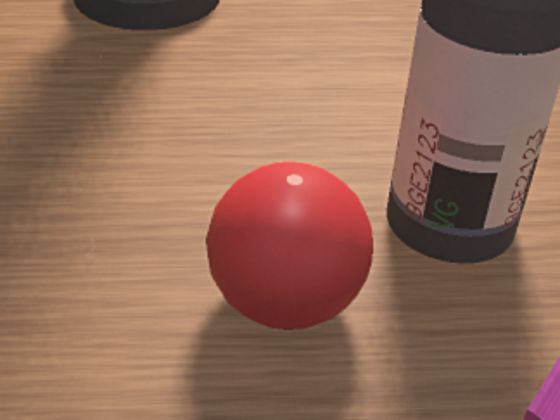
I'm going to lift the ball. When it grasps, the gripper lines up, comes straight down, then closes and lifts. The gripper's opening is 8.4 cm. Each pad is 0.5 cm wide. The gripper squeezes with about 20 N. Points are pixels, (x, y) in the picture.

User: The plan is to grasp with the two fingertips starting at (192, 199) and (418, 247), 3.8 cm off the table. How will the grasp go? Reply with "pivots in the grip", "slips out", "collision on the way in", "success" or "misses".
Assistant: success
